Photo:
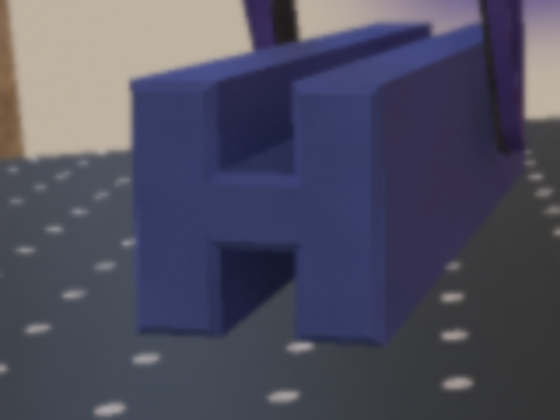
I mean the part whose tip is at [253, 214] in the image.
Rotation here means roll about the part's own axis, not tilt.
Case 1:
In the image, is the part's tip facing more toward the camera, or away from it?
Toward
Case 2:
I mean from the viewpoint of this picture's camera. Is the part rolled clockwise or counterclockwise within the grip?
Clockwise
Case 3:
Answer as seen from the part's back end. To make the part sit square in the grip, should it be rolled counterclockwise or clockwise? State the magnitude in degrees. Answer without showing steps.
8.2 degrees clockwise
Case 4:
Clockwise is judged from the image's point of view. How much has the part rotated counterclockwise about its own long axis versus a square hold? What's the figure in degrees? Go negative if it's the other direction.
-8.2
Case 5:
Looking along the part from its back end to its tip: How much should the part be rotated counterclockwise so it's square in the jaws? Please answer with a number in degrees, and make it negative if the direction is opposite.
-8.2
